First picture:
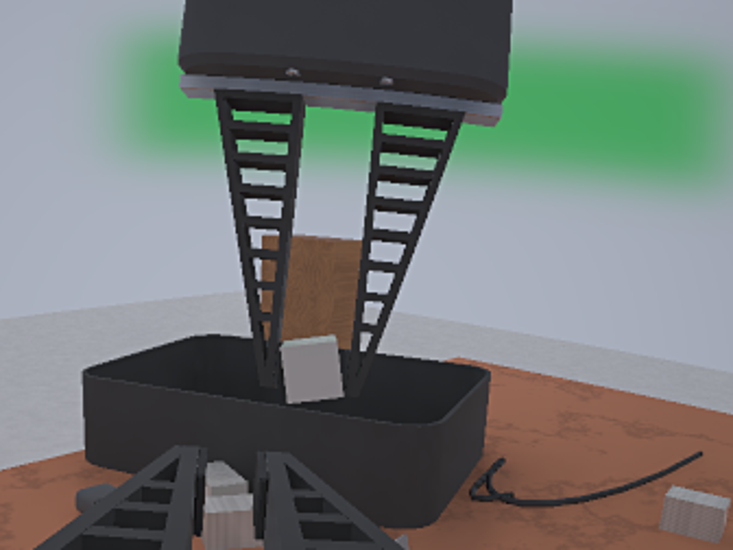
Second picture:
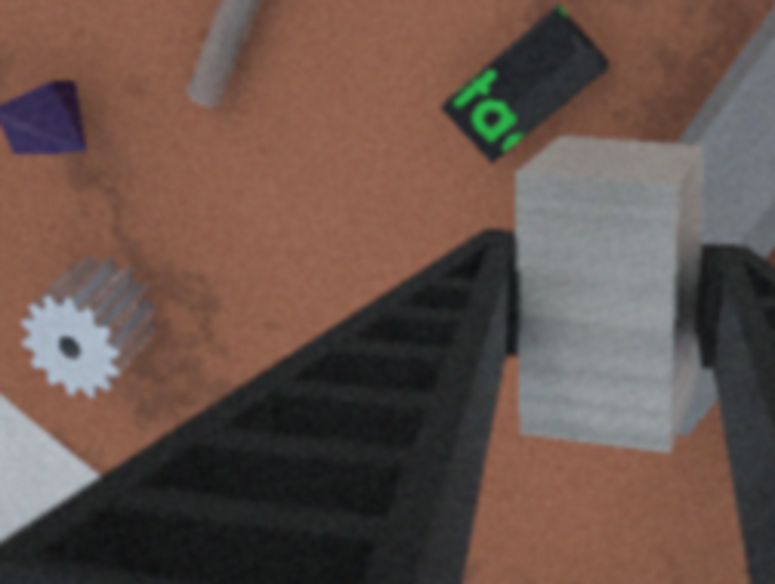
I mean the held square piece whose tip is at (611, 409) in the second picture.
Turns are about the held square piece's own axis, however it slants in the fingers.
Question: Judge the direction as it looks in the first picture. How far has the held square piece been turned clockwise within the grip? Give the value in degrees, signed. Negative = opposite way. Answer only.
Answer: -13

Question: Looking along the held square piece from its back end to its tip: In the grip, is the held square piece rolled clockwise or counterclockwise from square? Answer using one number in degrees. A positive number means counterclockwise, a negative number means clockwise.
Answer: -13

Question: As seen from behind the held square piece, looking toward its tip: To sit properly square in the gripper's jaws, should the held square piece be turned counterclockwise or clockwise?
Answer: Counterclockwise
